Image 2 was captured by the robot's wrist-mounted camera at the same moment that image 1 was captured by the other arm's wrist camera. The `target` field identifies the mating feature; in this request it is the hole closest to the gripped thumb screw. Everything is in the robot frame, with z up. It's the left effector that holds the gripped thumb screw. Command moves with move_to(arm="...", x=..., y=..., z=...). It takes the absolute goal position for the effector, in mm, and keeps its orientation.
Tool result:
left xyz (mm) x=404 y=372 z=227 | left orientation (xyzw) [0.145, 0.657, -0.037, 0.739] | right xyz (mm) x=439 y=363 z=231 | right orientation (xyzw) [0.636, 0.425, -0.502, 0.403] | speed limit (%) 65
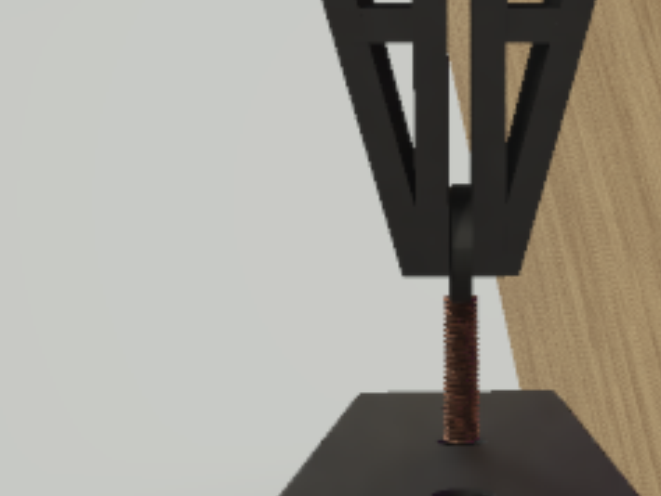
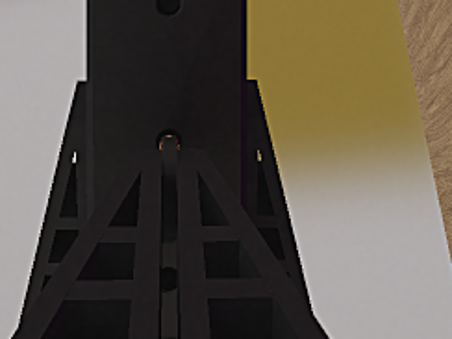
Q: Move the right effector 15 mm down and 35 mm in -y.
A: move_to(arm="right", x=439, y=328, z=216)
